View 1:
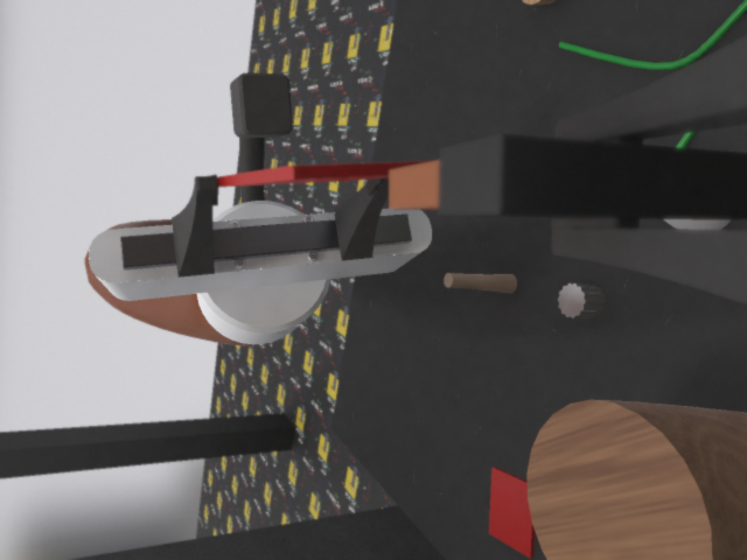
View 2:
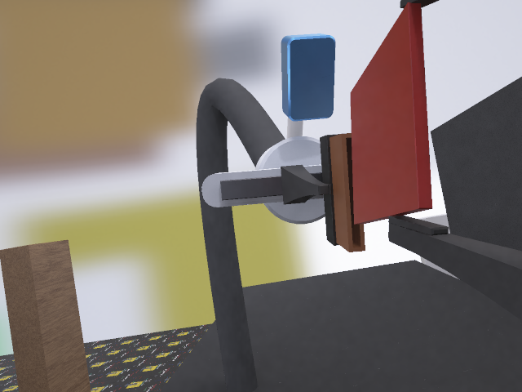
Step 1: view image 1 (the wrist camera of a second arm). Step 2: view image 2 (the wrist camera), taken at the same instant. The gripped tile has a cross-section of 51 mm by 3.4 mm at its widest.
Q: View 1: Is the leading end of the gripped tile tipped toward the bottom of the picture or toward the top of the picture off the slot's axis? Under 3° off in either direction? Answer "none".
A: none

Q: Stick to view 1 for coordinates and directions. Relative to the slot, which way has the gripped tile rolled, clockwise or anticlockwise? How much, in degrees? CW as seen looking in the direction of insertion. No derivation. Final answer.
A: 5° clockwise

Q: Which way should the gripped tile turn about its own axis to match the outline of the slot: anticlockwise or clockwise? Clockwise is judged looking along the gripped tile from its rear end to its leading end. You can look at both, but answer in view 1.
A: Anticlockwise

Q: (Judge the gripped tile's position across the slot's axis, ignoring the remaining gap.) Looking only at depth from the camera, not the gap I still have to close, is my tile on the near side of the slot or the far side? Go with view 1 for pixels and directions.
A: It's on the near side.

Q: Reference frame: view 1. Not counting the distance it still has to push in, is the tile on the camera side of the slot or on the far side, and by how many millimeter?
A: On the camera side, 15.0 mm.

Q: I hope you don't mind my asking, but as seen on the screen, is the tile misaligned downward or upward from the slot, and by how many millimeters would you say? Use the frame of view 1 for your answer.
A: Upward, 9.7 mm

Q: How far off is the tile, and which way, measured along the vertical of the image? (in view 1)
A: 9.7 mm toward the top

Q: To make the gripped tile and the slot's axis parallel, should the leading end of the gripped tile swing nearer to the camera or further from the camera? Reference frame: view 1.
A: Nearer

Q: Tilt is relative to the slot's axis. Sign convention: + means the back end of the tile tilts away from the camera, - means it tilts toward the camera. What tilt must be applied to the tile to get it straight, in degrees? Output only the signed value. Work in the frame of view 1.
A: +11
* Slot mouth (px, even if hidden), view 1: (504, 193)
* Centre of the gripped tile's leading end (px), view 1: (381, 169)
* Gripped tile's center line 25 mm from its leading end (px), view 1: (335, 173)
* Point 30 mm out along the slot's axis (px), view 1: (440, 197)
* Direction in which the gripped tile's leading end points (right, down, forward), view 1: [0.54, 0.10, -0.83]
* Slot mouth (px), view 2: (353, 193)
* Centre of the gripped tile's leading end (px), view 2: (356, 157)
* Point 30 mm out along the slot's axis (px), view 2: (375, 197)
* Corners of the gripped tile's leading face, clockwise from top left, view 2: (349, 93), (358, 93), (362, 224), (353, 224)
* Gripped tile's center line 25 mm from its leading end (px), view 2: (376, 139)
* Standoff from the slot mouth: 3.29 cm
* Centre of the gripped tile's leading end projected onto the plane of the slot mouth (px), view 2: (335, 159)
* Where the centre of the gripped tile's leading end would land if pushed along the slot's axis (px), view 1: (439, 156)

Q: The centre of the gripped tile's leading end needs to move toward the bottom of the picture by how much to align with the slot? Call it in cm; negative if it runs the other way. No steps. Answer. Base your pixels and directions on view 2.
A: 1.57

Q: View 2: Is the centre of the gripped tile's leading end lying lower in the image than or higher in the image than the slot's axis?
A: Higher

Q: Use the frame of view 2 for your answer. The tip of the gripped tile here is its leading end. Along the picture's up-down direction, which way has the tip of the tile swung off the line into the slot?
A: Downward

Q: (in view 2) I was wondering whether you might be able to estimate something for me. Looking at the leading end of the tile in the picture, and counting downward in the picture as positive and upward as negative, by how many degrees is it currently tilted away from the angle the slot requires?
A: +12°
